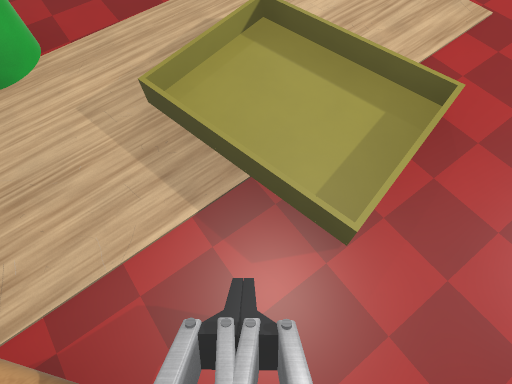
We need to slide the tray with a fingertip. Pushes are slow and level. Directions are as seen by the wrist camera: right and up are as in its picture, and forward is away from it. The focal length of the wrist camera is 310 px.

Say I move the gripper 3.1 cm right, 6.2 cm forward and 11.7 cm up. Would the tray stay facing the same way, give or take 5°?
Yes.

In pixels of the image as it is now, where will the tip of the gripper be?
[289, 106]

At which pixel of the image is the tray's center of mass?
[296, 99]

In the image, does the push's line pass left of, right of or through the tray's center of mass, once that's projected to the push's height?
Through it

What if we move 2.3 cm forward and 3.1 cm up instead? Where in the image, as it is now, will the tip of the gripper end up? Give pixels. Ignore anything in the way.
[245, 229]

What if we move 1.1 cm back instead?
[242, 300]
